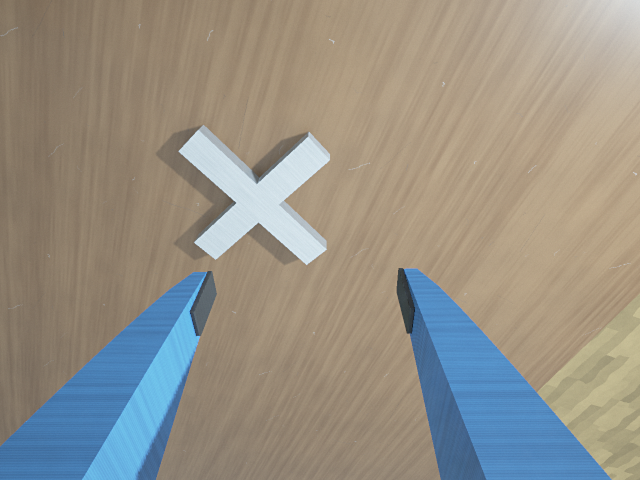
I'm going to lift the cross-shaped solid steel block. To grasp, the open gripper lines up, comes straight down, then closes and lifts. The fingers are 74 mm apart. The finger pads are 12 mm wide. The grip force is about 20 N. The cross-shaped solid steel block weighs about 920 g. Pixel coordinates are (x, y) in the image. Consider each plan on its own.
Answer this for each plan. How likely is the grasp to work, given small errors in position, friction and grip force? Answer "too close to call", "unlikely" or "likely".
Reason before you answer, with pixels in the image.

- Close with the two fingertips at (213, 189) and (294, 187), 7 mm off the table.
Way in: a finger hits the cross-shaped solid steel block at (294, 190).
Answer: unlikely

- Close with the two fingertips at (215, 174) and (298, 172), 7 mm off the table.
Way in: a finger hits the cross-shaped solid steel block at (299, 169).
Answer: unlikely
